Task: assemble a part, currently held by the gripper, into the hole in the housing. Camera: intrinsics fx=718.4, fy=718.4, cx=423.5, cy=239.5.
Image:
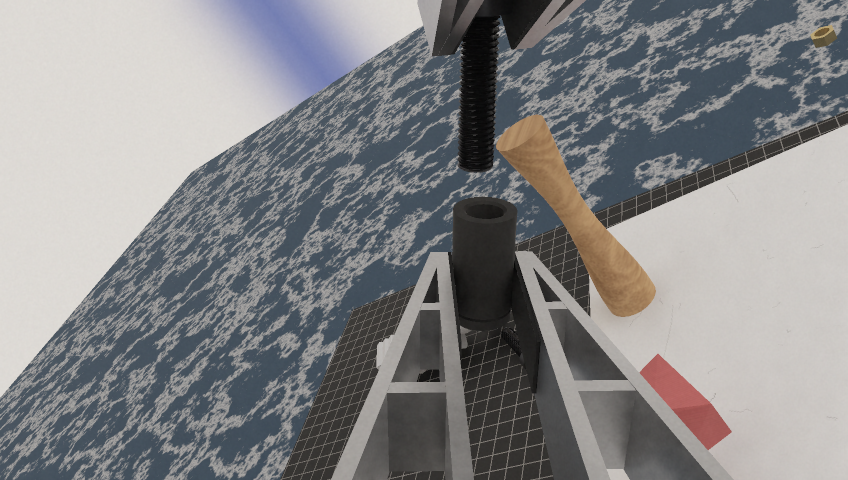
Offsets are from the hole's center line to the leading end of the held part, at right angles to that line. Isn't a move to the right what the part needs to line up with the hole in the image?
Yes
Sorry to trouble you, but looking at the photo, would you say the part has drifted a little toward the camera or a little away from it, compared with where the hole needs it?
away
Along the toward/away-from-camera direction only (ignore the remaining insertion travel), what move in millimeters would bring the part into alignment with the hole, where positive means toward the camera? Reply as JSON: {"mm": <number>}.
{"mm": 4.6}
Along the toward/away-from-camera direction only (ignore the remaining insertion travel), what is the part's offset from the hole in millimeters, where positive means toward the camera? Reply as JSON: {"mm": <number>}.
{"mm": -4.6}
